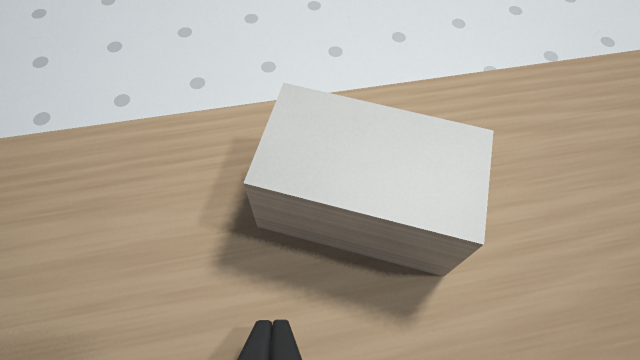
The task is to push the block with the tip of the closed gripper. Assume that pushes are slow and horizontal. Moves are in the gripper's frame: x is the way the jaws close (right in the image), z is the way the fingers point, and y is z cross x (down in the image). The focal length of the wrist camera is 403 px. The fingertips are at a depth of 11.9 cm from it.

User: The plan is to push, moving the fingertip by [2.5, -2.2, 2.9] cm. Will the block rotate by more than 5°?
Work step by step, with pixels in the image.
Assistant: The push goes from [272, 330] to [349, 213].
In the image, it goes mostly up.
The center of mass is at [366, 182]. Projected to the push's height, it's at [363, 191].
The push's line passes through the center of mass.
Pushing up, through the center of mass, slides it with almost no turn.
Answer: No

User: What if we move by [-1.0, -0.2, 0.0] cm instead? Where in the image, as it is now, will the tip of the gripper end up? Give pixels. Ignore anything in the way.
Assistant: [236, 327]
